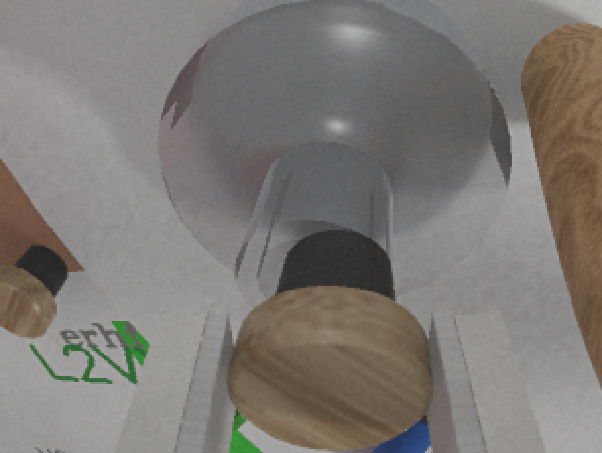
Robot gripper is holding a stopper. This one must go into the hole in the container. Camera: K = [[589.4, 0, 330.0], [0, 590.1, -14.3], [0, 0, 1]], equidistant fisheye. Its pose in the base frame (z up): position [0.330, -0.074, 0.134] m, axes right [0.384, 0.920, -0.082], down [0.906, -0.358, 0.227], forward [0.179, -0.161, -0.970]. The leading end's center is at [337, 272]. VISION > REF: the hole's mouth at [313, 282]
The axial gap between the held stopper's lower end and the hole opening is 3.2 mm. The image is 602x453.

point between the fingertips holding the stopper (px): [330, 351]
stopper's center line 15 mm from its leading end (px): [332, 349]
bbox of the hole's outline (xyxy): [257, 238, 371, 321]
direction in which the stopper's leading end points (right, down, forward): [0.05, -0.22, 0.97]
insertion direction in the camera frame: [0.08, -0.23, 0.97]
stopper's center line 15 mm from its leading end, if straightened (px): [328, 349]
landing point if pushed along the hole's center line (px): [339, 258]
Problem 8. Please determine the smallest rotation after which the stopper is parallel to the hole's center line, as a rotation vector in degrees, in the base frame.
[2, 0, 0]
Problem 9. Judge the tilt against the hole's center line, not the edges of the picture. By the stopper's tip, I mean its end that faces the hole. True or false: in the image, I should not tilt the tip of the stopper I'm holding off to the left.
True
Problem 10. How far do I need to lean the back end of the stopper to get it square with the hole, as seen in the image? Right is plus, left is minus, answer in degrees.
-2°
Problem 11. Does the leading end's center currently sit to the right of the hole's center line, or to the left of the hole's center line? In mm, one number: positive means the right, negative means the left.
3.3
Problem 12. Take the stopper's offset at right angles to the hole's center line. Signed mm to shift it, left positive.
3.3 mm
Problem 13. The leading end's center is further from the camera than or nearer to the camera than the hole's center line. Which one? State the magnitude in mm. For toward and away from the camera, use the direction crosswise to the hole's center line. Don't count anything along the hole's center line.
nearer, 5.5 mm
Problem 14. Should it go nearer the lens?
No
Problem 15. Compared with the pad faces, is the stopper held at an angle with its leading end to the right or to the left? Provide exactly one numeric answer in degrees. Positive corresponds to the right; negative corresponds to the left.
3
